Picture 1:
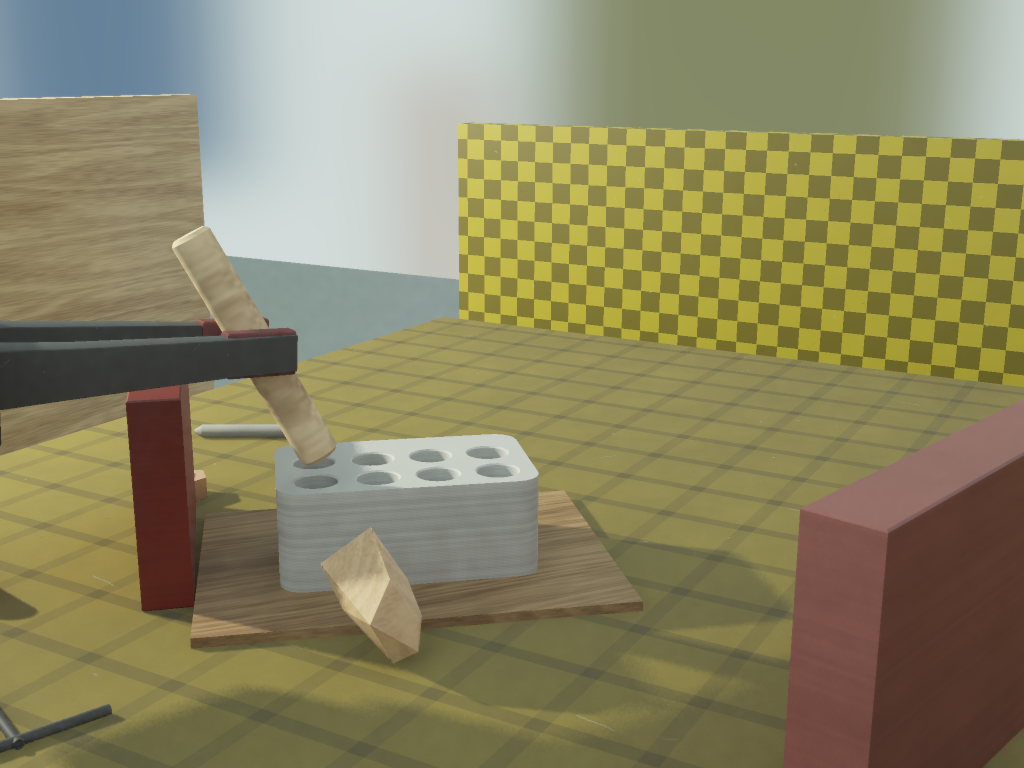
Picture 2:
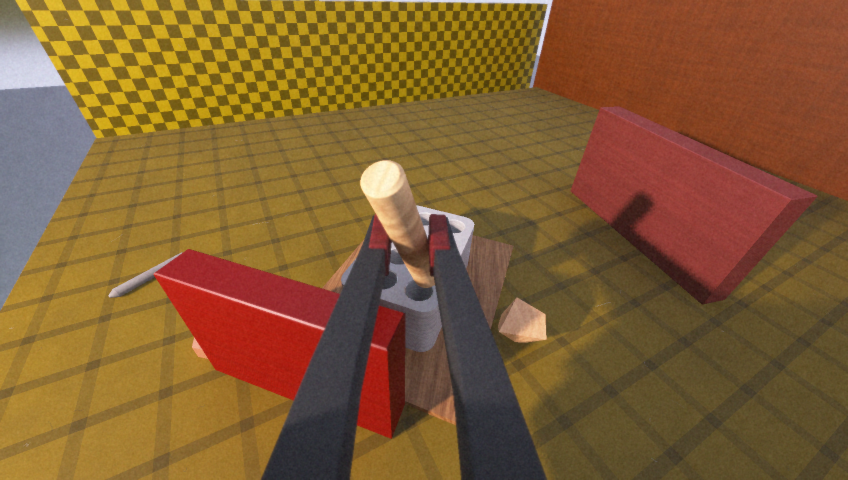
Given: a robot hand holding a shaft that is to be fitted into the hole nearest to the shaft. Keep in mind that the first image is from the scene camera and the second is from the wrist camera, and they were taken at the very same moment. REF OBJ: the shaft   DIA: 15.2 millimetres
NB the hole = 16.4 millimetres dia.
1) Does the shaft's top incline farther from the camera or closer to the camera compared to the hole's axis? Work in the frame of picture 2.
Closer
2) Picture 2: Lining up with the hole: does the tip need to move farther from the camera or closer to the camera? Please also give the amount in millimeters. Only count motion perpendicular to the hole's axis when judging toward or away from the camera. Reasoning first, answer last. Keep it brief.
Picture 2: tip at (427, 276), hole at (419, 289)
Picture 1: tip at (321, 456), hole at (316, 481)
Let g be the gap along the axis, d the offset away from picture 2's camera, and s the offset to the right in picture 2
s ≈ 4.2 mm
In picture 2 it looks 8.0 mm out along the axis: 0.68 g + 0.73 d - 0.01 s = 8.0
In picture 1 it looks 2.2 mm across the axis (right is positive): 0.94 d + 0.35 s = 2.2
Solving: g = 11.0 mm, d = 0.8 mm
=> 0.8 mm closer
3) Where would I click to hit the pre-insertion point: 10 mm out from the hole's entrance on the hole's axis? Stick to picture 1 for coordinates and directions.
(315, 456)
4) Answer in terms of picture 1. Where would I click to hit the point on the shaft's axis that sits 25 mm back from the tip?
(287, 400)
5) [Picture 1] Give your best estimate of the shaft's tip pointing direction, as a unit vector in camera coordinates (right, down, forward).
[0.45, 0.85, 0.27]
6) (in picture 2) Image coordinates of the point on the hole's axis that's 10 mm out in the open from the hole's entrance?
(419, 277)
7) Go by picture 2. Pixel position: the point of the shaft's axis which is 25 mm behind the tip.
(419, 259)
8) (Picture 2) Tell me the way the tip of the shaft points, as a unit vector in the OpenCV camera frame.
[0.17, 0.44, 0.88]
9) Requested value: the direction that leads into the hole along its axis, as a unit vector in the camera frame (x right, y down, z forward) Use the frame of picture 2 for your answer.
[-0.04, 0.78, 0.62]
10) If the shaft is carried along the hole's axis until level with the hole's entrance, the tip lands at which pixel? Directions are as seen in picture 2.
(426, 289)
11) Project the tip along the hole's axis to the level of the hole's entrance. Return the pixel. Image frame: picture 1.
(322, 483)
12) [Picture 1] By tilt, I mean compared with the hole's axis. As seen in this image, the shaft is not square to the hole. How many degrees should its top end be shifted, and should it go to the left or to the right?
27 degrees, to the right
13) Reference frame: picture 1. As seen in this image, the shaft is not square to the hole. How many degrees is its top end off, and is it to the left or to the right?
27 degrees, to the left
